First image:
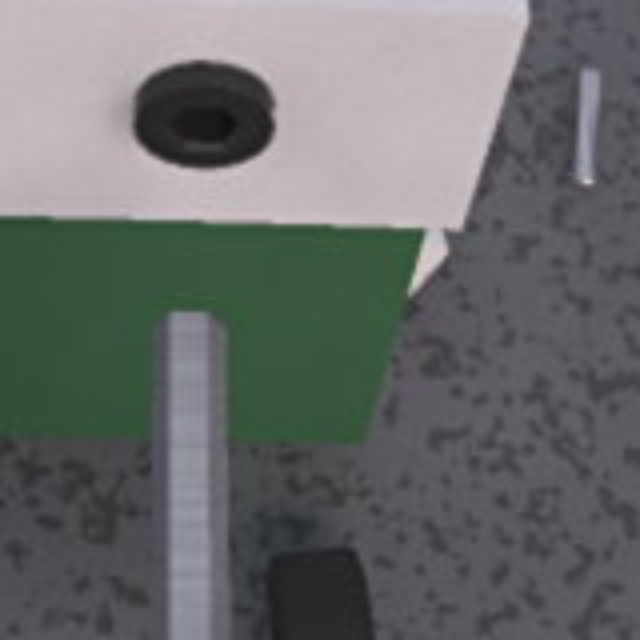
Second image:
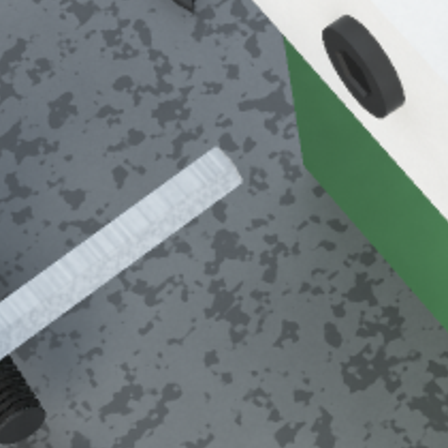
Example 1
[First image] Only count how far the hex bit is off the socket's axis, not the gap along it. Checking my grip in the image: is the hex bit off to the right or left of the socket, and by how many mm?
Left, 1 mm
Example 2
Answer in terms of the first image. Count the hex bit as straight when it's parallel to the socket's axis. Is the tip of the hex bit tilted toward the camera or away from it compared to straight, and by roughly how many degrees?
Toward the camera, 2°
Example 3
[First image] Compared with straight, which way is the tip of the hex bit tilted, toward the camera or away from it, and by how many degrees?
Toward the camera, 2°
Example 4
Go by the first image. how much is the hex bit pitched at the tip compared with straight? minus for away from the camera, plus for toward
+2°
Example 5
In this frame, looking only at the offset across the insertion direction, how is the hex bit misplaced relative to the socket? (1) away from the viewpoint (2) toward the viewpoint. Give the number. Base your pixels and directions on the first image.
1
